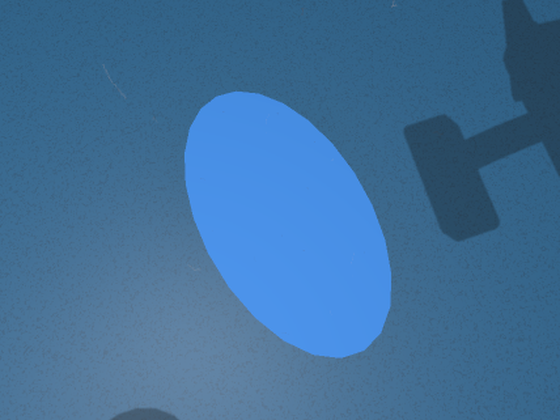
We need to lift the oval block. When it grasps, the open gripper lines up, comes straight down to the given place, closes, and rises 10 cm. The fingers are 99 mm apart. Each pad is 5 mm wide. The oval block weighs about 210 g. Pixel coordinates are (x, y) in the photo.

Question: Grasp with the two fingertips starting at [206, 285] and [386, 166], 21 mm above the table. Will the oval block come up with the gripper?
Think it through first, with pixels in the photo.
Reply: Way in: clear.
The fingers overlap it by 14 mm from their tips.
Width at the pads: 69 mm
Once gripped, the pads press on it about 5° from head-on.
Weight: about 210 g
Center of mass: [281, 218], 8 mm horizontally from the middle of where it's gripped
The pads can hold that.
Answer: Yes.
